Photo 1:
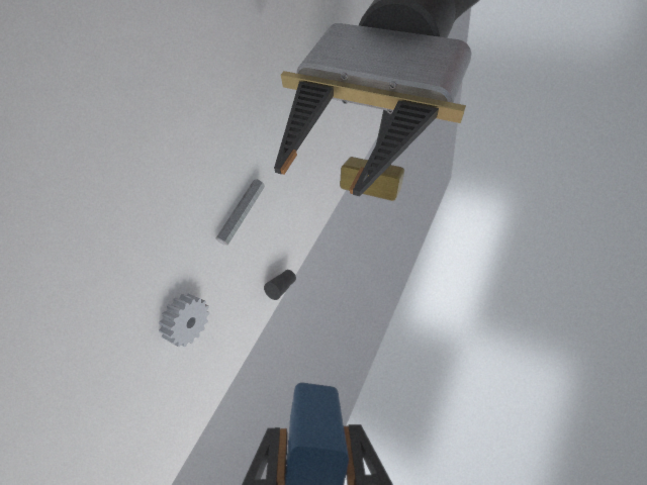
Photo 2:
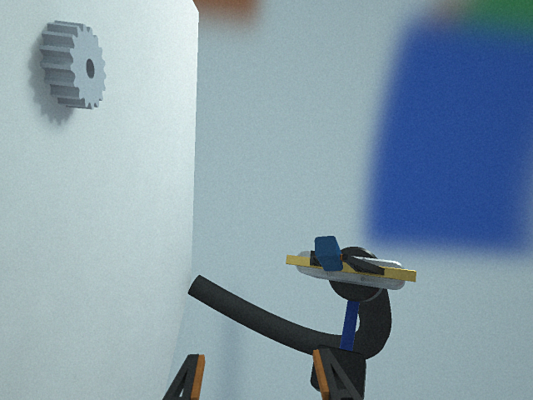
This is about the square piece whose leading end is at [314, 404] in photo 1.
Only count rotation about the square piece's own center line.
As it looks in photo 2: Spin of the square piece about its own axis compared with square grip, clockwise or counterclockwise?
counterclockwise

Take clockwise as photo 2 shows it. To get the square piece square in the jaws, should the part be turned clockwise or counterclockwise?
clockwise

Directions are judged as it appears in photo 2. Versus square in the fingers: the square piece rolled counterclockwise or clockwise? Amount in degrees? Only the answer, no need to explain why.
counterclockwise, 11°

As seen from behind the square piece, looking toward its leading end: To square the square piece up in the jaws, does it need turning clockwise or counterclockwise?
counterclockwise
